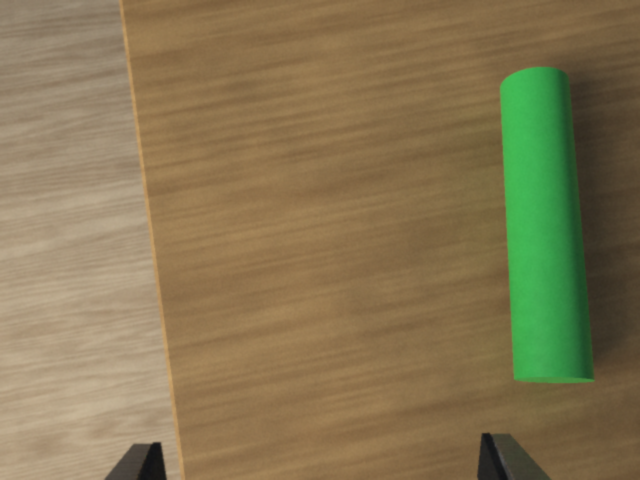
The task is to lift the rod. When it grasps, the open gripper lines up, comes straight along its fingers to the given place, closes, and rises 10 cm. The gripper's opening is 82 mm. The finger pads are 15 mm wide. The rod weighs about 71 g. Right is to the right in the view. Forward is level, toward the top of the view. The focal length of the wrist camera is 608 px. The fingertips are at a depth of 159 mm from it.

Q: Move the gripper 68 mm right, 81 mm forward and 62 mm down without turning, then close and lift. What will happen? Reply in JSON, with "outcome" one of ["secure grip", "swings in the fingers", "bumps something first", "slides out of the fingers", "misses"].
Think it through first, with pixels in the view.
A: Open fingertips: [389, 236] and [596, 231]
Their height above the table: 18 mm
Way in: clear.
The fingers overlap it by 20 mm from their tips.
Width at the pads: 29 mm
Once gripped, the pads press on it about 15° from head-on.
Weight: about 71 g
Center of mass: [543, 221]
The pads can hold that.
Answer: {"outcome": "secure grip"}

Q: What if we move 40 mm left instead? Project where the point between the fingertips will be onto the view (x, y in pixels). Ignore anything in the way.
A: [168, 458]

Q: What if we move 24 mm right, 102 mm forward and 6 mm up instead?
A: [401, 98]

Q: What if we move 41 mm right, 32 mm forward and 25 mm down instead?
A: [451, 345]

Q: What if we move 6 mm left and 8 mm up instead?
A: [298, 460]
